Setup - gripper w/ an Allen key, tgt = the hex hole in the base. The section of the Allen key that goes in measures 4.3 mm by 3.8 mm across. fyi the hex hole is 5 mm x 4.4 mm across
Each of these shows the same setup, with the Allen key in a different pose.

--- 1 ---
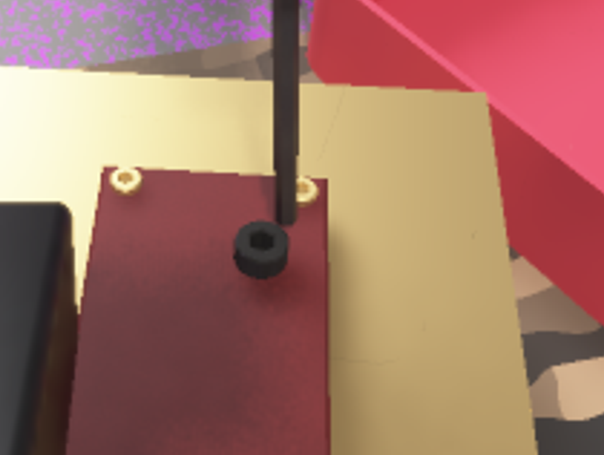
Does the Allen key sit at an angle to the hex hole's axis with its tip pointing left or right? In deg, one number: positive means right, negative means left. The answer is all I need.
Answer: 6
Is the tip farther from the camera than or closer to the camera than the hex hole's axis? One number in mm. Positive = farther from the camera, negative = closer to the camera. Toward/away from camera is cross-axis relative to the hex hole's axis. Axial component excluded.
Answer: 5.0
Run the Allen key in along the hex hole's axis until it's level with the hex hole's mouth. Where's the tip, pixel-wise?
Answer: [285, 222]
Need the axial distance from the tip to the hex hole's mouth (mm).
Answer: 0.5 mm

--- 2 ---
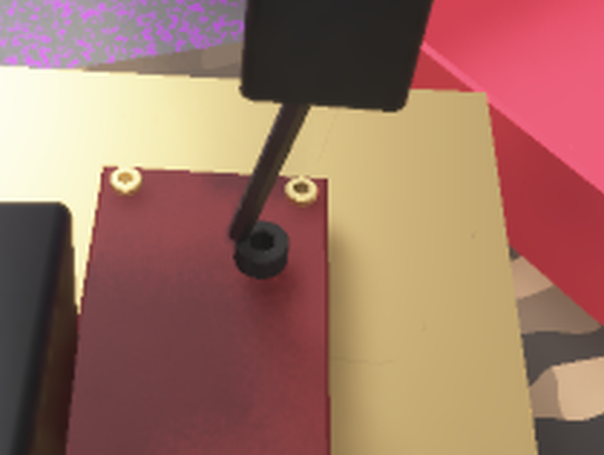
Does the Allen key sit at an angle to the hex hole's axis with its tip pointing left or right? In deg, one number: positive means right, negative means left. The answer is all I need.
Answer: -10
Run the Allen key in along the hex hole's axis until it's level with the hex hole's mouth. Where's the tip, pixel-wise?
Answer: [237, 238]
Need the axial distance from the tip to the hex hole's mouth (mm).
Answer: 1.2 mm

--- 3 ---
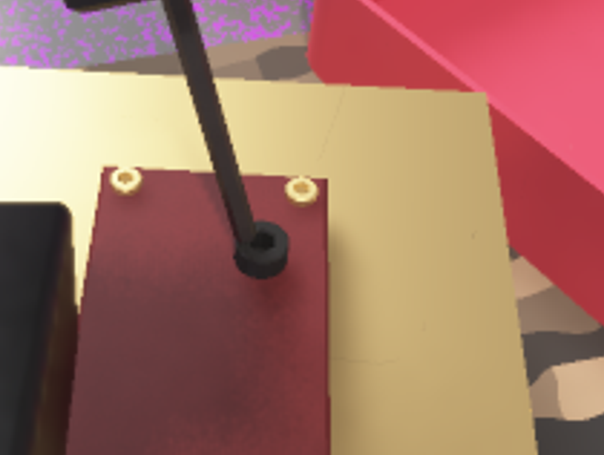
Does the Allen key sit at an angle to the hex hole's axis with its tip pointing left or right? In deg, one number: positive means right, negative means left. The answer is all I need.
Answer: 17
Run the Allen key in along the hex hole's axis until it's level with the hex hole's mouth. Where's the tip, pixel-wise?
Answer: [246, 239]
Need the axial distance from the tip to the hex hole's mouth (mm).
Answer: 0.7 mm

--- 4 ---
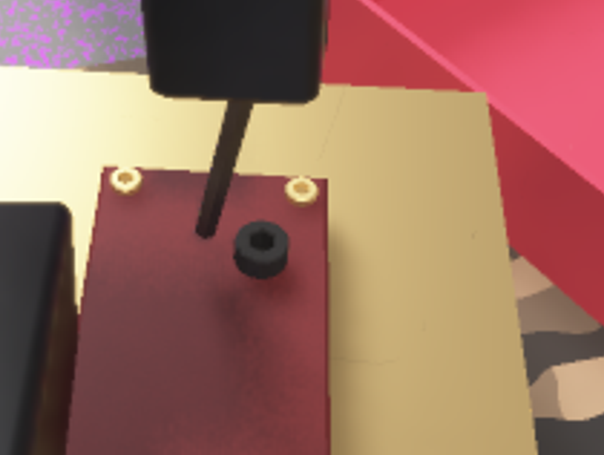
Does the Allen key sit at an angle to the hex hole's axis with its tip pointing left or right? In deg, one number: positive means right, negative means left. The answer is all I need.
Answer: -7
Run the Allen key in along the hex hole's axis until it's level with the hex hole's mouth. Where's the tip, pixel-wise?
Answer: [205, 235]
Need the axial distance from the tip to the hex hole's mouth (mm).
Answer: 1.9 mm

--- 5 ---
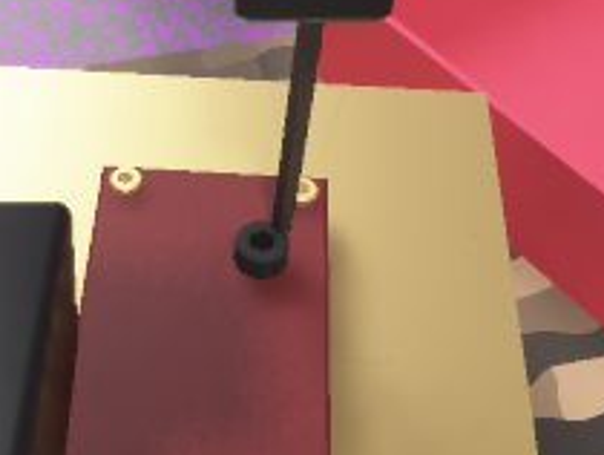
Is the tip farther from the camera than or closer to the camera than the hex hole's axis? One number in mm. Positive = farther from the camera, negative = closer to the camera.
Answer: 3.8
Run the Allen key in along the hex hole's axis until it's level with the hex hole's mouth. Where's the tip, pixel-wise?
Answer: [282, 226]
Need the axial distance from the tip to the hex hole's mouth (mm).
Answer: 0.2 mm

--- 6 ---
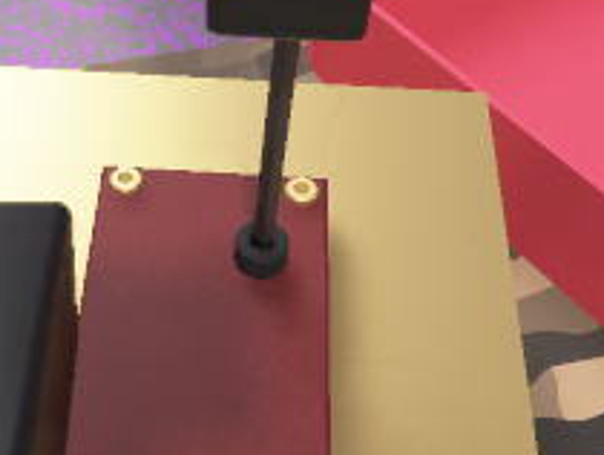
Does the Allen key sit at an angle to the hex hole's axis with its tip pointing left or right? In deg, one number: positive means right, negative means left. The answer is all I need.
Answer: 0
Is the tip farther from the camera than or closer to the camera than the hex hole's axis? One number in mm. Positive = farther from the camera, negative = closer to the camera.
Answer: 0.0
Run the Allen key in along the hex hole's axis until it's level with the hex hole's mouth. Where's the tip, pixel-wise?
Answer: [262, 240]
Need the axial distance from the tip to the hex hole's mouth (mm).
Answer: 1.7 mm

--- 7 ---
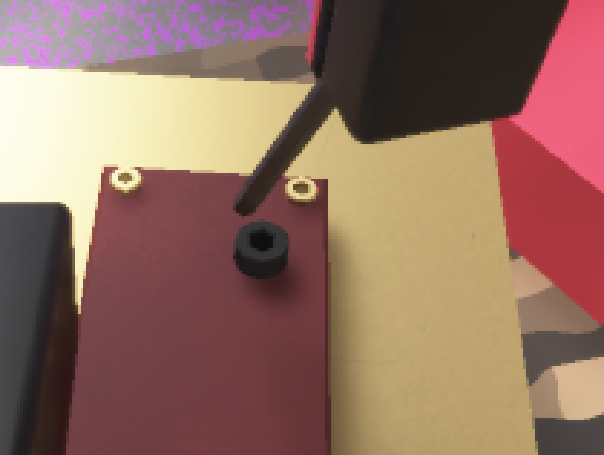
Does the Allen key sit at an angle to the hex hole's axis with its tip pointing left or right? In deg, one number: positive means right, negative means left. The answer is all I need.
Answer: -15
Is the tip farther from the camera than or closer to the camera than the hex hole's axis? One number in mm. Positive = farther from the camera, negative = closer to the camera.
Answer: -1.5
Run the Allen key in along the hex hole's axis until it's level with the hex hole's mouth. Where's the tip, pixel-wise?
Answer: [239, 244]
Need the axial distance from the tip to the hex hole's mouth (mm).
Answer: 10.8 mm

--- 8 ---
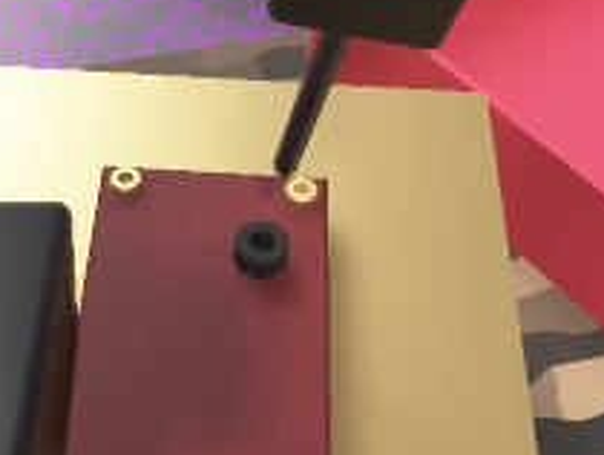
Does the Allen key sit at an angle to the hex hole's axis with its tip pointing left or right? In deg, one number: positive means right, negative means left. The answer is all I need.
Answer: -7
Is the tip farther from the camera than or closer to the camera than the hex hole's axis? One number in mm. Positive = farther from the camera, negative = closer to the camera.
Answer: 4.5
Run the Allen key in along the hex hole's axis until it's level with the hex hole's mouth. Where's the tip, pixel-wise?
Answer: [276, 223]
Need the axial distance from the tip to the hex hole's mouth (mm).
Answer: 15.5 mm
